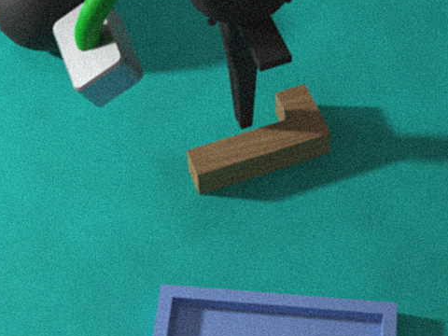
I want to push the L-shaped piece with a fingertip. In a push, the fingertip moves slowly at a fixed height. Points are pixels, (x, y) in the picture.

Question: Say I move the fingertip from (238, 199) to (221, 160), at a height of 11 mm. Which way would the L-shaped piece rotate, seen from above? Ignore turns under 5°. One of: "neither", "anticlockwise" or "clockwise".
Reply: clockwise
